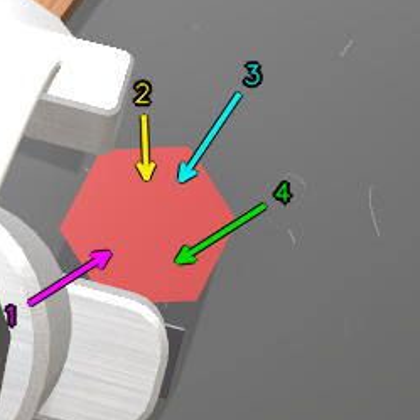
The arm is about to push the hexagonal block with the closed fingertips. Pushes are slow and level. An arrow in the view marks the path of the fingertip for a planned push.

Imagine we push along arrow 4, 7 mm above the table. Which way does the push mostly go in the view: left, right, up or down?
left

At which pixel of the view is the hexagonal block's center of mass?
[148, 226]

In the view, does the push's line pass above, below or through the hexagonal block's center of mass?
Below it

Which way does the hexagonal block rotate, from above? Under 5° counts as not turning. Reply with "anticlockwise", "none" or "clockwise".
clockwise
